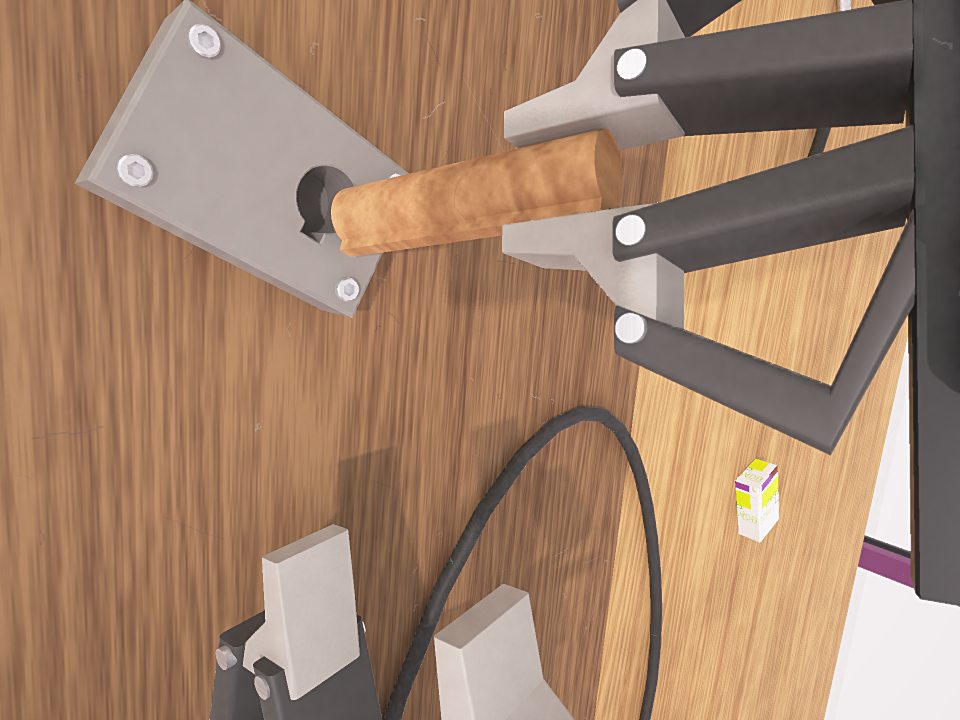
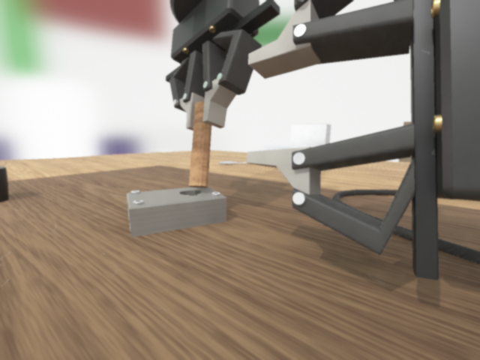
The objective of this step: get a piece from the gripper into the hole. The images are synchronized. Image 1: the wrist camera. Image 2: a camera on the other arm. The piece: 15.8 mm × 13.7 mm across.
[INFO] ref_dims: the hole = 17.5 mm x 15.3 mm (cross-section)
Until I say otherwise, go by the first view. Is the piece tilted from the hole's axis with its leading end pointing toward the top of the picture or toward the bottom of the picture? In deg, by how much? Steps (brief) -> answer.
Leading end at (353, 218)
50 mm back along its center line: (545, 181)
If it were straight, that would be at (496, 220)
The difference has a component of 38.5 px toward the top of the picture
At about 5.8 px/mm, that's 38.5 / 5.8 = 6.6 mm
Its tail end leans asin(6.6 / 50) = 8° that way, so its leading end points toward the bottom of the picture
Answer: 8° down
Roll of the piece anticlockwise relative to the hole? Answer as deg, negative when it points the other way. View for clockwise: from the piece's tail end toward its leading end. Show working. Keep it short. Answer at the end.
Across its leading end, its midline runs from (346, 249) to (360, 188)
Matched to the hole, that would run from (344, 248) to (361, 189)
So it's rolled about 4° anticlockwise
Answer: 4
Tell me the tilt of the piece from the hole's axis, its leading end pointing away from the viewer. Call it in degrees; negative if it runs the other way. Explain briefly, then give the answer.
If it were straight, the piece would be seen about 28° from end-on
It's seen about 46° from end-on
Its tail end leans 46 - 28 = 18° away from the viewer, so its leading end points toward the viewer
Answer: -18
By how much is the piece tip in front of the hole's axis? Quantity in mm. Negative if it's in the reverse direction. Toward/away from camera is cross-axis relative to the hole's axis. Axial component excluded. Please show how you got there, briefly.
The first view: leading end at (353, 218), hole at (329, 200)
The second view: leading end at (198, 186), hole at (190, 192)
Let g be the gap along the axis, d the offset away from the first view's camera, and s the offset downward in the first view
s ≈ 4.2 mm
In the first view it looks 5.1 mm out along the axis: 0.44 g + 0.9 d - 0.03 s = 5.1
In the second view it looks 3.8 mm out along the axis: 0.97 g + 0.17 d - 0.16 s = 3.8
Solving: g = 3.9 mm, d = 3.9 mm
Answer: -3.9
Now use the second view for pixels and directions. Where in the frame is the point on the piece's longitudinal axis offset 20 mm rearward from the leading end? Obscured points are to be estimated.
(200, 159)
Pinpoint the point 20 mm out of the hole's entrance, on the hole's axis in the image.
(189, 164)
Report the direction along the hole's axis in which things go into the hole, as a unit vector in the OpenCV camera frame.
[-0.01, 0.98, 0.18]
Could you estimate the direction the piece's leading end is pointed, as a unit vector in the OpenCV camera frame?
[-0.05, 0.99, -0.15]
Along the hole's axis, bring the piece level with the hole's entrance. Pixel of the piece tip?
(198, 192)
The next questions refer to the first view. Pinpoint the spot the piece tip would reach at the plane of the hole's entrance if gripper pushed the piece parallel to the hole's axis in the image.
(345, 218)
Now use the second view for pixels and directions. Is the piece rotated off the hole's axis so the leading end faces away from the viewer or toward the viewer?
Toward
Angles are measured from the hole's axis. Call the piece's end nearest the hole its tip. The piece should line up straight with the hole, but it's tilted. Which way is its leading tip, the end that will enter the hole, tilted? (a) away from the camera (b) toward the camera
b
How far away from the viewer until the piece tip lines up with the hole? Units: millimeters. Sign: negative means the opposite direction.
-0.1
